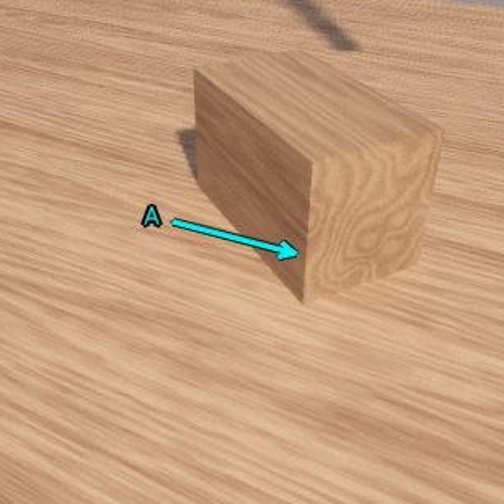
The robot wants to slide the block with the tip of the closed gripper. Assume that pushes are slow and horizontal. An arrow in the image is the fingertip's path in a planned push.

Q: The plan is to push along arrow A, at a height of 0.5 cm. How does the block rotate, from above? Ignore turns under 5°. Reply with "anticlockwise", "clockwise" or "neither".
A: anticlockwise
